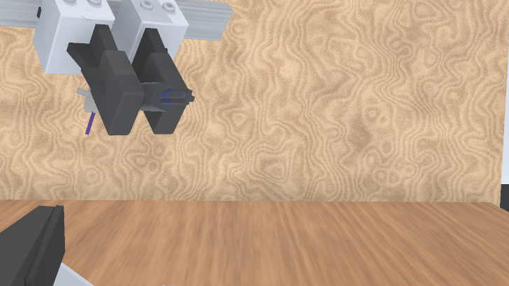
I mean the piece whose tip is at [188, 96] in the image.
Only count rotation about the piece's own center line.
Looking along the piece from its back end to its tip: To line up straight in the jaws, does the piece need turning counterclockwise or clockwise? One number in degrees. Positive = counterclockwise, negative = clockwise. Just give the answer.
-18.9
